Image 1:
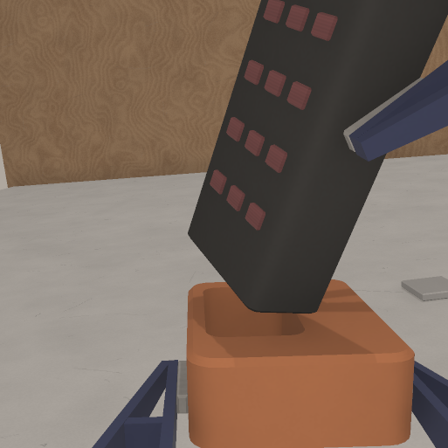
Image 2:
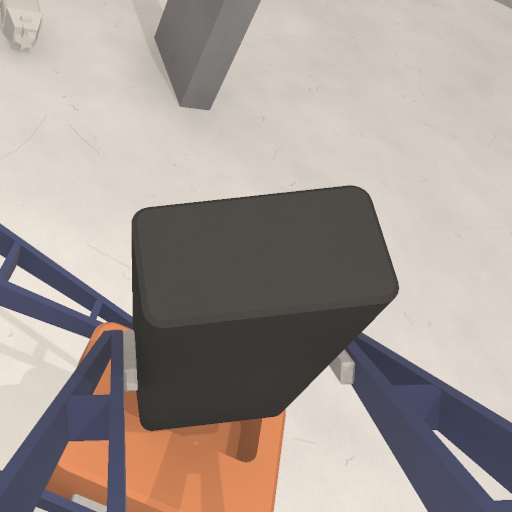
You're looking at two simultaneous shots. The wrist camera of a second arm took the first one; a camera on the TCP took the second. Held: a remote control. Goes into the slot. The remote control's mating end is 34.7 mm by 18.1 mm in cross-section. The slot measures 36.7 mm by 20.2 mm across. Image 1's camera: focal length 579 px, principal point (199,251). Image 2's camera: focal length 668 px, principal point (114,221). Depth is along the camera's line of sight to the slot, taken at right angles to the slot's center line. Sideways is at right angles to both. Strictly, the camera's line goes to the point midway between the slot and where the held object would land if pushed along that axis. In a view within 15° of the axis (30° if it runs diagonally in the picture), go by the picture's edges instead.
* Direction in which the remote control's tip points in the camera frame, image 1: [-0.29, 0.87, 0.39]
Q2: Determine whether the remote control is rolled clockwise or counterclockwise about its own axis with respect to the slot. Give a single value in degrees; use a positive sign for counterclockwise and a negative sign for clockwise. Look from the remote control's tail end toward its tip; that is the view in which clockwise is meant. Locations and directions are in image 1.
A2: 25
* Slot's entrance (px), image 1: (248,308)
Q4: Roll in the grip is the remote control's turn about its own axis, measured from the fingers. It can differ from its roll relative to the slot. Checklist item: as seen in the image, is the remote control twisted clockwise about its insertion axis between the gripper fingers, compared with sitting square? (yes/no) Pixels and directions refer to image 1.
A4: No
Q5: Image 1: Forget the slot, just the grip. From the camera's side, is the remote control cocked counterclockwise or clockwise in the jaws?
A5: counterclockwise
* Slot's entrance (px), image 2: (194,402)
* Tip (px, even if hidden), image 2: (206,386)
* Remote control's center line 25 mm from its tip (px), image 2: (217,359)
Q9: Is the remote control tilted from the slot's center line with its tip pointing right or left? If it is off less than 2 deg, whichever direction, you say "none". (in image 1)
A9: Left
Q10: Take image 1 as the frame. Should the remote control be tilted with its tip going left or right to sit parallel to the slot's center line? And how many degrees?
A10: 19 deg right
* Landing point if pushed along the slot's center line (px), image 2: (194,401)
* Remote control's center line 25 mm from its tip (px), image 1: (285,168)
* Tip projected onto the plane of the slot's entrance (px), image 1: (247,308)
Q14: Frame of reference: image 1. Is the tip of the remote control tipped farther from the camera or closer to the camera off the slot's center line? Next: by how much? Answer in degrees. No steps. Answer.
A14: 11 deg farther
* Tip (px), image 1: (247,271)
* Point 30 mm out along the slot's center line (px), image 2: (242,344)
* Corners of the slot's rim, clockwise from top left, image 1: (202,288), (280,285), (308,334), (206,337)
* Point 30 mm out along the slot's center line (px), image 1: (247,176)
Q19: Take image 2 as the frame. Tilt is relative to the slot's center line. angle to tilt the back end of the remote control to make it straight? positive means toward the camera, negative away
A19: -22°
